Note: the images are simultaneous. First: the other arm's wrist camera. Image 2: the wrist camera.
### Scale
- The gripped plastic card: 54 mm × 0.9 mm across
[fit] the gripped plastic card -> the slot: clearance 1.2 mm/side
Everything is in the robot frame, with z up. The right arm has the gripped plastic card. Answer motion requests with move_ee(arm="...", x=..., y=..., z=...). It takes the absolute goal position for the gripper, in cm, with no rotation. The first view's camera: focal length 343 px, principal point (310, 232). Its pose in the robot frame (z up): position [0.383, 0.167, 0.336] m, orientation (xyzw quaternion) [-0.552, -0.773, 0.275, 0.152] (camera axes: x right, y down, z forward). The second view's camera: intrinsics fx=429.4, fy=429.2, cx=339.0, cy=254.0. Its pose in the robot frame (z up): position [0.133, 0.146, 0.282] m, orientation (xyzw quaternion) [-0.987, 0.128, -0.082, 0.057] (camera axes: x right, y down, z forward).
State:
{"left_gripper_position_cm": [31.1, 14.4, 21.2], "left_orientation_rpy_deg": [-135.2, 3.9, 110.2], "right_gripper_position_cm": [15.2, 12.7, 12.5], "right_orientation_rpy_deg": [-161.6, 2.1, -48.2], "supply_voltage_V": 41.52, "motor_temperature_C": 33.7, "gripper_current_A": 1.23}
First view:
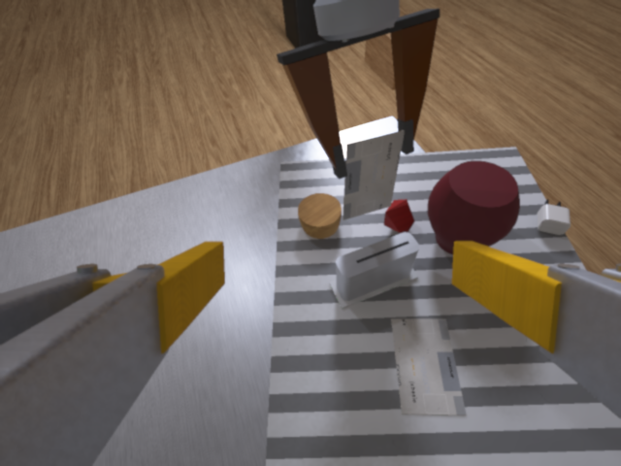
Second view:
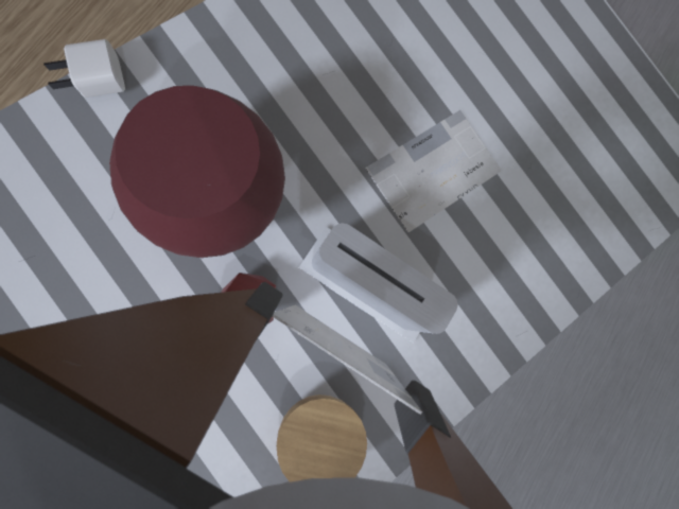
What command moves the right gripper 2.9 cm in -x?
move_ee(arm="right", x=12.3, y=12.7, z=12.5)
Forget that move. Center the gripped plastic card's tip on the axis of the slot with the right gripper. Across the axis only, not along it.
move_ee(arm="right", x=18.4, y=15.2, z=12.5)
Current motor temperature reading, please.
33.7 C
